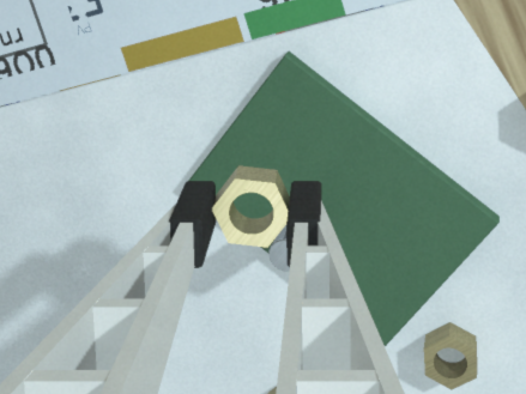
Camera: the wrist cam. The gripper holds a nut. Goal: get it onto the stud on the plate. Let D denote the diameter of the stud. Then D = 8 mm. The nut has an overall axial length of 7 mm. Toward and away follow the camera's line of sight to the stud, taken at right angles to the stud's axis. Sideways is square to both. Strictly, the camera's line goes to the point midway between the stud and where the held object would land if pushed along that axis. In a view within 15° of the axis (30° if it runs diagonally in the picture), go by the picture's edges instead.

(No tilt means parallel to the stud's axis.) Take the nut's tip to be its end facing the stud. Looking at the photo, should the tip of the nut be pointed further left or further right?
It should be pointed further right.
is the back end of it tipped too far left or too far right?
right
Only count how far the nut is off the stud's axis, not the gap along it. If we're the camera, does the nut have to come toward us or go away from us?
away from us
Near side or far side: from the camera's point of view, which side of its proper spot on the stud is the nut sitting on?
Near side
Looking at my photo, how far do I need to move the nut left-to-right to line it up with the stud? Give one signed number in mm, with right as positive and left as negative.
+11.4 mm
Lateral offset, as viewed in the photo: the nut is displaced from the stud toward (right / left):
Left
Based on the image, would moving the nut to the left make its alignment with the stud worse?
Yes
